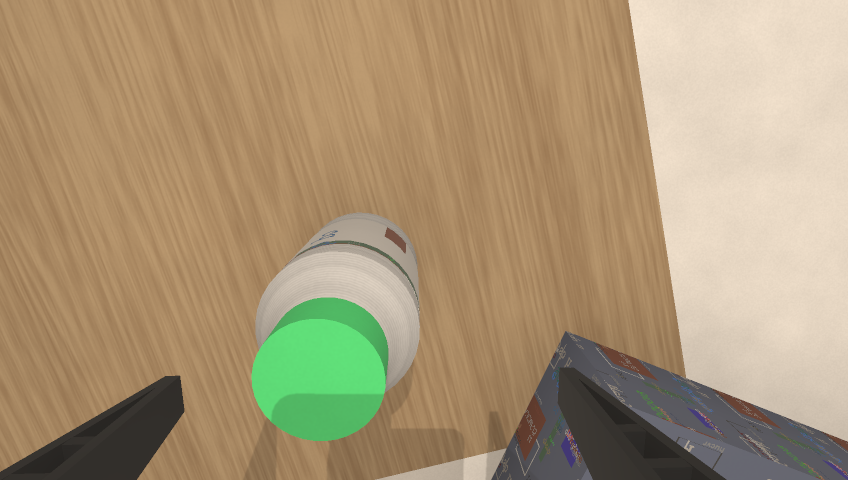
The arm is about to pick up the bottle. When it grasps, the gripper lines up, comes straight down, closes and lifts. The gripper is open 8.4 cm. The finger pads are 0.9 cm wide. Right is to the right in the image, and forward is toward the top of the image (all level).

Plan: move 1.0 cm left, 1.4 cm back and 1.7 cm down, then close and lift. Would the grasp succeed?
No.

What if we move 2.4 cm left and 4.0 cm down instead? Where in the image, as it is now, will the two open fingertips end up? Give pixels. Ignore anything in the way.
[162, 325] and [441, 320]

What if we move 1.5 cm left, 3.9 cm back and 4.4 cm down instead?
[210, 435] and [468, 429]

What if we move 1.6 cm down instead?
[211, 360] and [540, 354]
